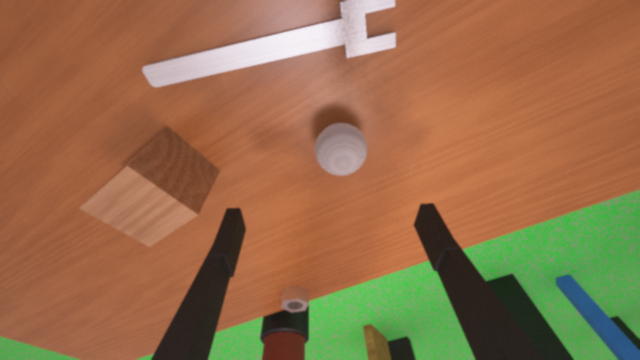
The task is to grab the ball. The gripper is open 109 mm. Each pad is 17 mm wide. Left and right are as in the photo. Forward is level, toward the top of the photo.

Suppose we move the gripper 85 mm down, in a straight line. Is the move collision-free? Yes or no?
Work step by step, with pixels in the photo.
Path of the gripper's tip: (330, 216) to (324, 148)
Height above the table: 99 mm to 14 mm
Nothing is in the way.
Answer: Yes

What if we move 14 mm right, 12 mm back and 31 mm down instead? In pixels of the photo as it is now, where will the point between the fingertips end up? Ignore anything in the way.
(345, 198)

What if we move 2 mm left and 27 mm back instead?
(327, 244)

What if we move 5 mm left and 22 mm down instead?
(321, 194)

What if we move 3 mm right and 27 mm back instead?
(334, 243)
